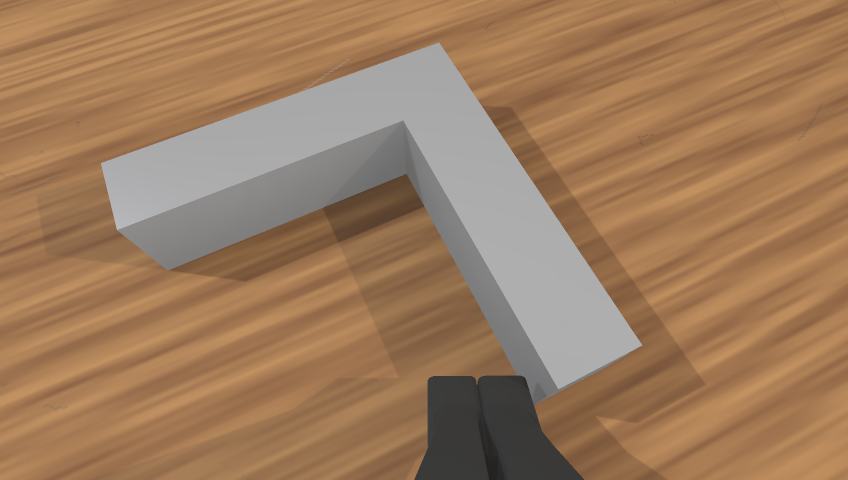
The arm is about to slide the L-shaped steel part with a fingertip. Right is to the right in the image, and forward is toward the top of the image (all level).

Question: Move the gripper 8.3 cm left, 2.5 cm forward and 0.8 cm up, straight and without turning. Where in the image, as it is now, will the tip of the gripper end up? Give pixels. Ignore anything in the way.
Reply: (63, 263)

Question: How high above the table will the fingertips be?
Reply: 2.0 cm

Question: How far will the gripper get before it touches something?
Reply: All the way

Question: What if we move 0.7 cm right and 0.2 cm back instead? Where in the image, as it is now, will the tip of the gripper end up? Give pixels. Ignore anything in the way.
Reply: (511, 409)

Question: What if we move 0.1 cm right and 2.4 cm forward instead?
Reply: (477, 281)

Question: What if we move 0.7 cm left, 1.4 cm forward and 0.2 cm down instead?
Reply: (439, 328)
